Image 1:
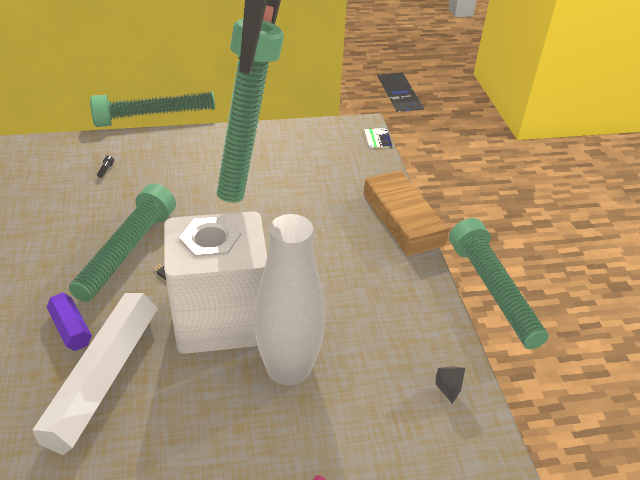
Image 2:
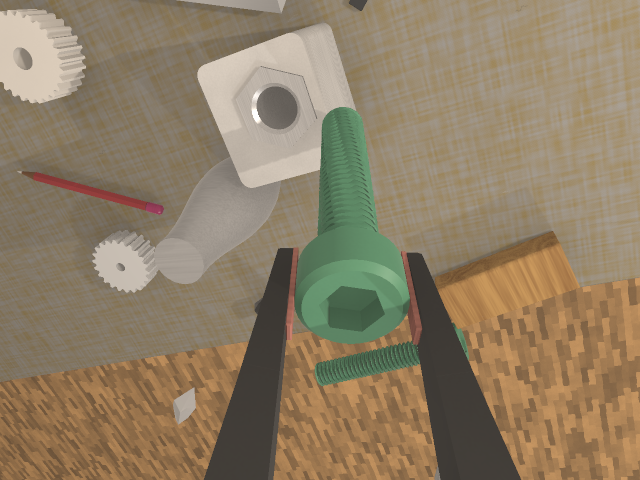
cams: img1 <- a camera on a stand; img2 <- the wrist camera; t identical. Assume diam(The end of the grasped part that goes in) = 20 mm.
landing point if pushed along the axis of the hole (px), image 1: (230, 204)
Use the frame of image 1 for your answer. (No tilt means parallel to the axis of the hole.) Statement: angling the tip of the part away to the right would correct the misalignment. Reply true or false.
true
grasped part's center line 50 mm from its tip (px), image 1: (241, 131)
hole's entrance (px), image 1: (210, 234)
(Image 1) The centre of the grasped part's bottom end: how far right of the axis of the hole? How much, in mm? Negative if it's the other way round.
15.5
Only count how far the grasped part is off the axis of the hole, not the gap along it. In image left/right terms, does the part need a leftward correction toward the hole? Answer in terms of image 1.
Yes
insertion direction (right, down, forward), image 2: [0.19, -0.46, 0.87]
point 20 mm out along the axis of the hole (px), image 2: (263, 118)
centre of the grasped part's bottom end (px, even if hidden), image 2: (342, 126)
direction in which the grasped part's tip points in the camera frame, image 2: [0.02, -0.59, 0.80]
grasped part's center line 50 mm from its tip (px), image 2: (345, 178)
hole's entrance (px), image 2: (275, 109)
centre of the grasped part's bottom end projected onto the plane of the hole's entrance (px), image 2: (344, 122)
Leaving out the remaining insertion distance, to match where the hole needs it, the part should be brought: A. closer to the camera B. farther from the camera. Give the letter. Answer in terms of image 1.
A
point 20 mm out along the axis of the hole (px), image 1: (208, 212)
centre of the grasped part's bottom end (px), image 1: (230, 195)
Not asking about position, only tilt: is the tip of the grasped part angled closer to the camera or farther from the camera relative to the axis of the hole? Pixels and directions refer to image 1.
closer
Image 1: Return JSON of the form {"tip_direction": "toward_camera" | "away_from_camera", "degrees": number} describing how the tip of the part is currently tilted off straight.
{"tip_direction": "toward_camera", "degrees": 7}
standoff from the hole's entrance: 7.6 mm
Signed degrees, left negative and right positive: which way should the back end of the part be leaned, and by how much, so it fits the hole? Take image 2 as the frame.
-10°
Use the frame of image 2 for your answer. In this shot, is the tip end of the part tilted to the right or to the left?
It's tilted to the left.
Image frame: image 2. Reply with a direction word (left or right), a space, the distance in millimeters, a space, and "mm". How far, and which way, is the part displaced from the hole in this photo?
right 34.4 mm
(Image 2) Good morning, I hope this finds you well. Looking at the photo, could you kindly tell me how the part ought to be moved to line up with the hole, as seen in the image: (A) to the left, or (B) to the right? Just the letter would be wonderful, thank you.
A
